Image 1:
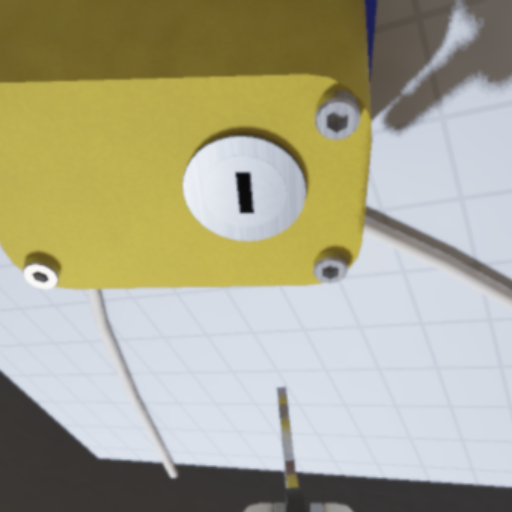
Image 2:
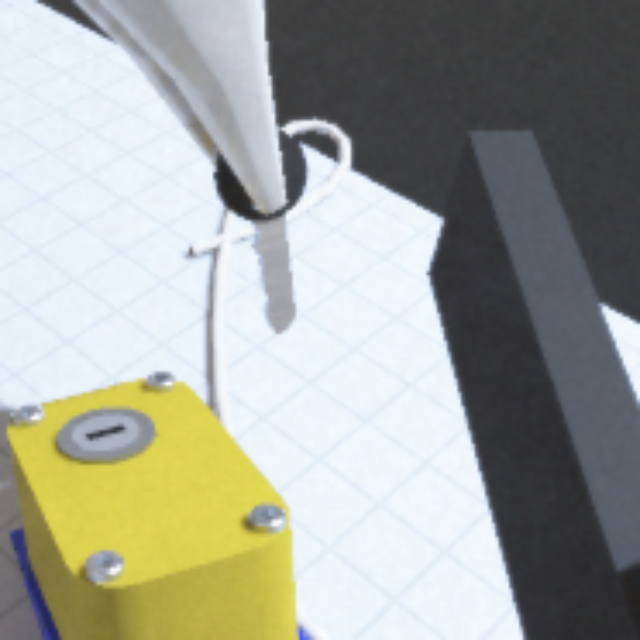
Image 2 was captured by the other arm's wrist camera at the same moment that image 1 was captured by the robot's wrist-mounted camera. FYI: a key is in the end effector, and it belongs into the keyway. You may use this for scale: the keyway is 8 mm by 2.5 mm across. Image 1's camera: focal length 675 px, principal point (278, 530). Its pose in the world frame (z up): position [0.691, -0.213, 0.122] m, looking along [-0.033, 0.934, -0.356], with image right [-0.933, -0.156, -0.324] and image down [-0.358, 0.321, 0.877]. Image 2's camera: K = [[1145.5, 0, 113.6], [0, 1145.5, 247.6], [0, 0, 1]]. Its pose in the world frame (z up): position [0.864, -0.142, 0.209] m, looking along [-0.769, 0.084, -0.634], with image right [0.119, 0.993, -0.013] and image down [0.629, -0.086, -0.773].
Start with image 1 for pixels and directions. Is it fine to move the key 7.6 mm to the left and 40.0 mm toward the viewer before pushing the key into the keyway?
Not yet. Swing the key's tail end 6 deg to the left, pivoting on its tip. Then make that move, and guide it straight in.

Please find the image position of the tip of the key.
(281, 389)

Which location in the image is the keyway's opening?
(244, 193)

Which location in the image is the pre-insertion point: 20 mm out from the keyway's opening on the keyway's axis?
(240, 290)

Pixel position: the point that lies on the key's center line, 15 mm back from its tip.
(288, 451)

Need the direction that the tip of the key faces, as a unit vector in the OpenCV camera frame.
[-0.09, -0.91, 0.40]

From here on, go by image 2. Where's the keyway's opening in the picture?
(106, 432)

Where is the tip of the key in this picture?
(279, 331)

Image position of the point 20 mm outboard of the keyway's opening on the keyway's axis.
(94, 342)

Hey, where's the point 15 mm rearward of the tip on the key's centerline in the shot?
(271, 263)

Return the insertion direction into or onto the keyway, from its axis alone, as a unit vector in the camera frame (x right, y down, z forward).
[0.11, 0.92, 0.37]

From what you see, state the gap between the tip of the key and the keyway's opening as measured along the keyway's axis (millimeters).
10.0

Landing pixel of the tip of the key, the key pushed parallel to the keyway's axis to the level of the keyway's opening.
(282, 374)

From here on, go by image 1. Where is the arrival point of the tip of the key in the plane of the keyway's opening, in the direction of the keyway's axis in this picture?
(281, 351)

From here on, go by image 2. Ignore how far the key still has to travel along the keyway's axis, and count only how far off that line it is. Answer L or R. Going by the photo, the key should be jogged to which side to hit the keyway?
L

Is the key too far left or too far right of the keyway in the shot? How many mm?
Right, 36.8 mm

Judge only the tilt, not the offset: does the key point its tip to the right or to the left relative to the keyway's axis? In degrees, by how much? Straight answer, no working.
2 deg right

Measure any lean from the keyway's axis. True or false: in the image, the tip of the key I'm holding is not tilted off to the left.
True
